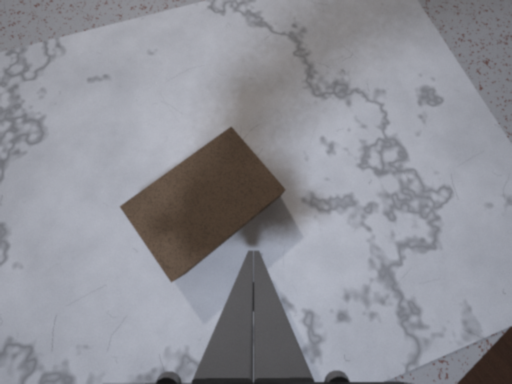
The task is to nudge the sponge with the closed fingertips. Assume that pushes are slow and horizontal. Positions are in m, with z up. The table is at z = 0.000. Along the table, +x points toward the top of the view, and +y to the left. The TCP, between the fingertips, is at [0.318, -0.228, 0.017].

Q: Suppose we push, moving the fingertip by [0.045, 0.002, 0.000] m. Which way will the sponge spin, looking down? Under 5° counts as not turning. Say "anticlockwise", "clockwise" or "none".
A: anticlockwise

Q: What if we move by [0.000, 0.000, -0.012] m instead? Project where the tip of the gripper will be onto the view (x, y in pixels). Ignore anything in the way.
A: [253, 254]

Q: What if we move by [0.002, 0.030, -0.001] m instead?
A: [210, 253]
